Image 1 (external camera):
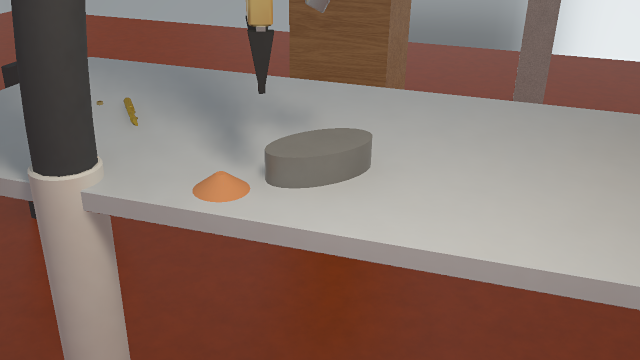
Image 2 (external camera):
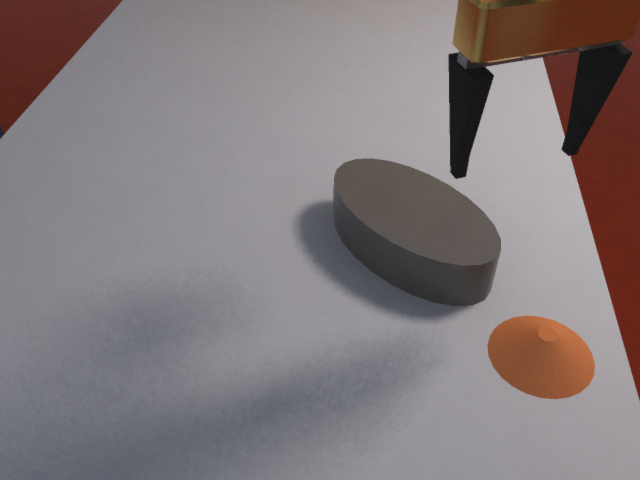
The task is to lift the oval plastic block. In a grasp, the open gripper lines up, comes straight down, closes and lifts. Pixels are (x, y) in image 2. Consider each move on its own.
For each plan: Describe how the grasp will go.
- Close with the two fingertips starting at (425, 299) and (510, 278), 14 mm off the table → It slips out as the fingers close.
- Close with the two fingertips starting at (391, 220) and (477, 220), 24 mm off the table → A finger hits the oval plastic block on the way in.
